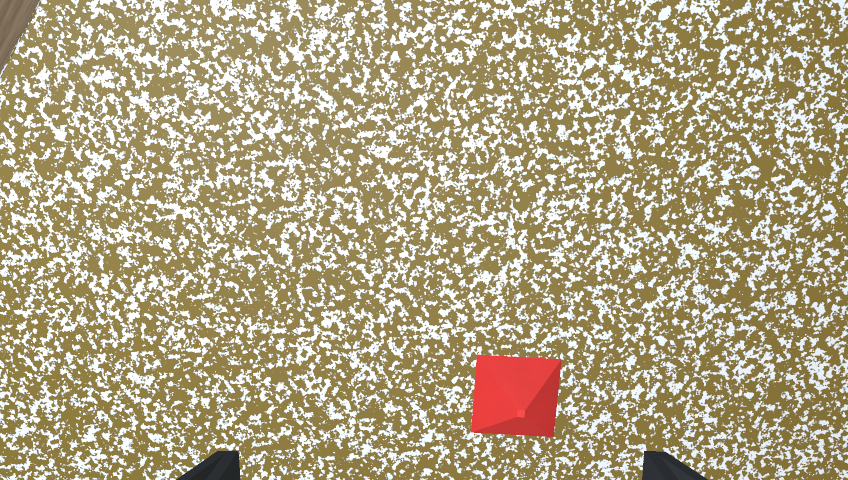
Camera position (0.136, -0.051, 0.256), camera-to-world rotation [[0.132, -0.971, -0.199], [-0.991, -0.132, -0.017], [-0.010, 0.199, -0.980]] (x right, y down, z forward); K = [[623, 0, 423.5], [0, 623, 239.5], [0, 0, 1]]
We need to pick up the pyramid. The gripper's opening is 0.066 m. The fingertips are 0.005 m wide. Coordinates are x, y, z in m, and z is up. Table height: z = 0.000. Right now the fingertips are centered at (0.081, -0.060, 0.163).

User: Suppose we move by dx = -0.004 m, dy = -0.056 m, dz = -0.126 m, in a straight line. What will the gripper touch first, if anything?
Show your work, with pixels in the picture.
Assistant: Path of the gripper's tip: (440, 465) to (584, 302)
Height above the table: 0.163 m to 0.037 m
Nothing is in the way.
Answer: Nothing
